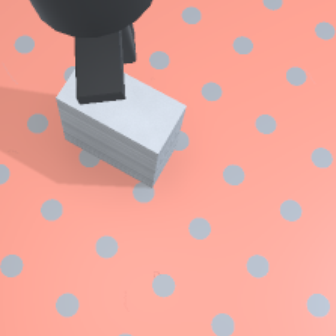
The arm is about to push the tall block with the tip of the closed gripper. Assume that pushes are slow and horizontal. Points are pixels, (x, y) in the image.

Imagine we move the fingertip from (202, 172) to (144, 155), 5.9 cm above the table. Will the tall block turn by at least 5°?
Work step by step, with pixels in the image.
In the image, it goes mostly left.
The center of mass is at (120, 124). Projected to the push's height, it's at (121, 110).
The push's line passes below the center of mass.
Pushing left, below the center of mass, turns it clockwise.
Answer: Yes.
